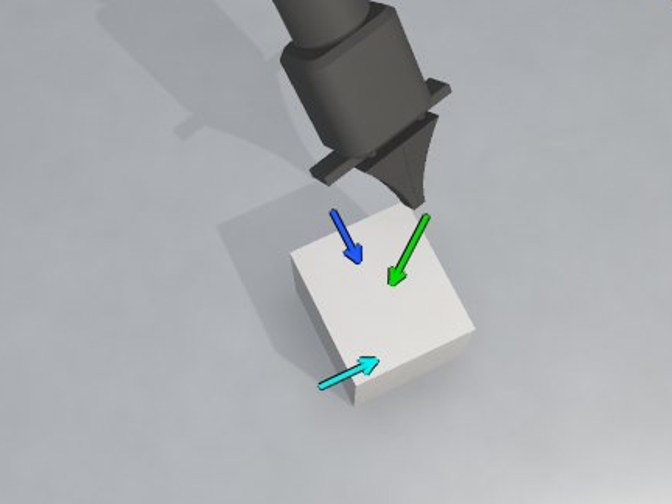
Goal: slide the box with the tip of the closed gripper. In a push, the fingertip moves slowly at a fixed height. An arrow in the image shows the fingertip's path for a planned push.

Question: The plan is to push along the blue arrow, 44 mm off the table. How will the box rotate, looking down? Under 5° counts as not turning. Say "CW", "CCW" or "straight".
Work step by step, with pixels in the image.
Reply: The push goes from (333, 212) to (358, 260).
In the image, it goes mostly down.
The center of mass is at (378, 308).
The push's line passes through the center of mass.
Pushing down, through the center of mass, slides it with almost no turn.
Answer: straight
